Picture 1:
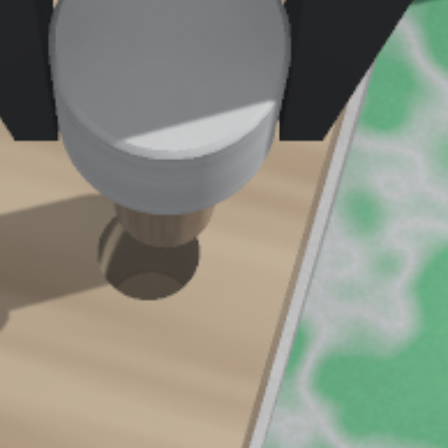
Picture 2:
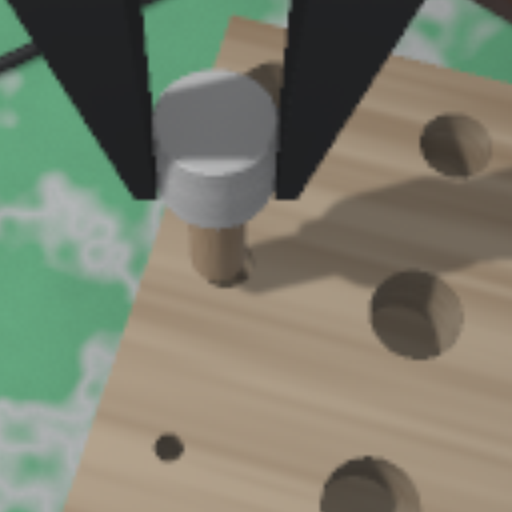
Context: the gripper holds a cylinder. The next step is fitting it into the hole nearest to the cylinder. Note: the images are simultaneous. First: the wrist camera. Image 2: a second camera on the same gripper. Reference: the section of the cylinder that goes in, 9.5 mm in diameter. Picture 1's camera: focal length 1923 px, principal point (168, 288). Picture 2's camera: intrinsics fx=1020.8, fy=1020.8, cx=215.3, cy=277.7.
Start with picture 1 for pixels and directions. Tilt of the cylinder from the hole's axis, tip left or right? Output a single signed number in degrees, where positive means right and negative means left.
-0.6

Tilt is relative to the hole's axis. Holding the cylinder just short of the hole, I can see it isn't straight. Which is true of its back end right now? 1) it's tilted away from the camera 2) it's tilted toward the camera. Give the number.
2

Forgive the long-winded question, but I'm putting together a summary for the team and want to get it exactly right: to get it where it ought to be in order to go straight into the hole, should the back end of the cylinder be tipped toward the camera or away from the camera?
Away

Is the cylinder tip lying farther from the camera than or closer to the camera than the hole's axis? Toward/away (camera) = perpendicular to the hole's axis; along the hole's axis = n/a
Farther

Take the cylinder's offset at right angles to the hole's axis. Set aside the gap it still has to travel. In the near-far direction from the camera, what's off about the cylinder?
It's too far from the camera.

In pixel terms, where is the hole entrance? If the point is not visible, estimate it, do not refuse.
(148, 252)

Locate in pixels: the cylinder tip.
(164, 202)

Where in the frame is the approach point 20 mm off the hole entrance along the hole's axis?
(146, 173)

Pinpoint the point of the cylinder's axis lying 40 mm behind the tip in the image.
(169, 52)

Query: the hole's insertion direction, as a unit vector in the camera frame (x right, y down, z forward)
[0.00, 0.33, 0.95]

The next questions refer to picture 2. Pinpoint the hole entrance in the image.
(226, 262)

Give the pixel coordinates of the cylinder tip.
(218, 259)

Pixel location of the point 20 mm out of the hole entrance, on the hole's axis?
(227, 218)

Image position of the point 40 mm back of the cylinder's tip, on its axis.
(215, 128)

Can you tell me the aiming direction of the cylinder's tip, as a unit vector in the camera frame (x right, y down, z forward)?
[0.01, 0.44, 0.90]

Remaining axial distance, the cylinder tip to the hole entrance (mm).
7 mm

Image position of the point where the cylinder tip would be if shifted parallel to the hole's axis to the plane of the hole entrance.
(218, 274)

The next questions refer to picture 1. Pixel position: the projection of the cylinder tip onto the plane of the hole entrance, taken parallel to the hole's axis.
(164, 229)
